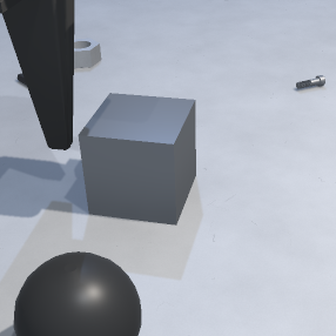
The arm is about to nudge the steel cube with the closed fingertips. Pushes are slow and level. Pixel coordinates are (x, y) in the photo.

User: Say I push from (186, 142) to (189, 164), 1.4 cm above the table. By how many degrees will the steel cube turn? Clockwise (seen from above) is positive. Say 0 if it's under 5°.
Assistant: 19
